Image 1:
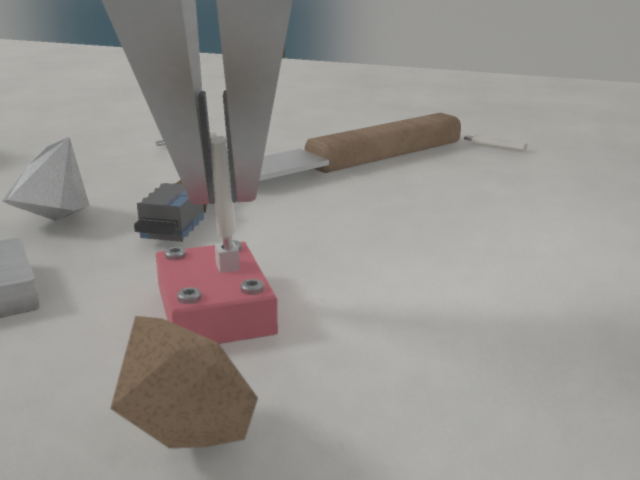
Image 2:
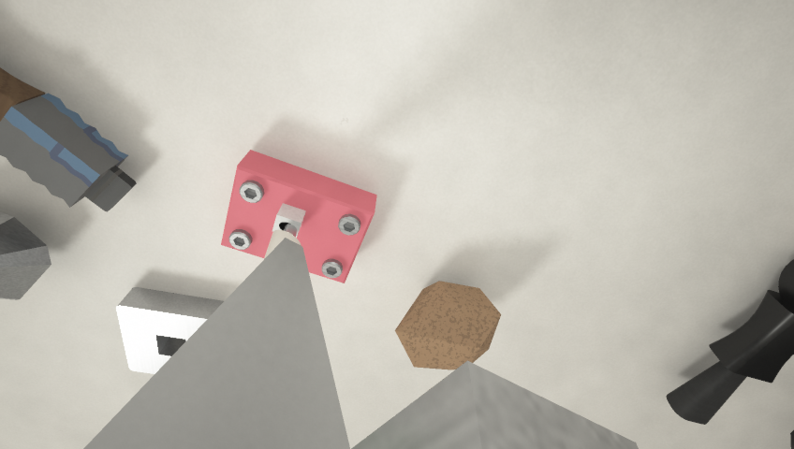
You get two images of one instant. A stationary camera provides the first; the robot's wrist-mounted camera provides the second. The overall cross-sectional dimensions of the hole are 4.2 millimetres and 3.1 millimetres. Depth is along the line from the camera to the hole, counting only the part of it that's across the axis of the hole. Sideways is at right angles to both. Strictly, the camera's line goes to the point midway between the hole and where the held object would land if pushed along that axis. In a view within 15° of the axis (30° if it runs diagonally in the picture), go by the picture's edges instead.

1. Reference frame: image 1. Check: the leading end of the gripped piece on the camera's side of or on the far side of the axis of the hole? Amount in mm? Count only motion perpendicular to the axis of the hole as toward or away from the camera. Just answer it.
1.3 mm to the camera's side
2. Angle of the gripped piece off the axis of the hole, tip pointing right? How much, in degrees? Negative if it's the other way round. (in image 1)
2
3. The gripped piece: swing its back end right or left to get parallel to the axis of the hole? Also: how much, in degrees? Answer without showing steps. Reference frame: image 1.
2° right
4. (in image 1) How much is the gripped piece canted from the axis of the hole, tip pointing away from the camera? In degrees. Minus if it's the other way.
3
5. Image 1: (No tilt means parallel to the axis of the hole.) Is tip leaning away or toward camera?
away
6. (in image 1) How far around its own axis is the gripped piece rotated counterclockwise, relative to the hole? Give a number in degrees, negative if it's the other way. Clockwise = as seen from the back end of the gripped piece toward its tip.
-25
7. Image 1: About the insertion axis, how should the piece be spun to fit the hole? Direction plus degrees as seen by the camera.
CCW 25°
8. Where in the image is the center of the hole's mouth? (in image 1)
(226, 246)
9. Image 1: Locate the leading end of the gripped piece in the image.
(228, 247)
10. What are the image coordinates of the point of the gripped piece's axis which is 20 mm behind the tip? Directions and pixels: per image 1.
(222, 182)
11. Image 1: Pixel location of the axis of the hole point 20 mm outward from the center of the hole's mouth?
(223, 180)
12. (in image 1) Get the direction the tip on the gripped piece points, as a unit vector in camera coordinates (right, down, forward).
[0.03, 0.89, 0.45]
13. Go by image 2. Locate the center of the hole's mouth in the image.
(286, 227)
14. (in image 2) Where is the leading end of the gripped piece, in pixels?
(291, 228)
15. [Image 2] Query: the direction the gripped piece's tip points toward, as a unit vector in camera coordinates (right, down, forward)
[0.00, -0.58, 0.81]
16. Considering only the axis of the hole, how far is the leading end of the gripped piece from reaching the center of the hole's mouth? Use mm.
0.3 mm
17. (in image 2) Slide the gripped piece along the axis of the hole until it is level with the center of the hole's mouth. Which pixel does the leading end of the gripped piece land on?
(291, 228)
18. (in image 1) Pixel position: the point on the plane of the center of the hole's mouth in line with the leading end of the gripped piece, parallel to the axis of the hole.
(228, 248)
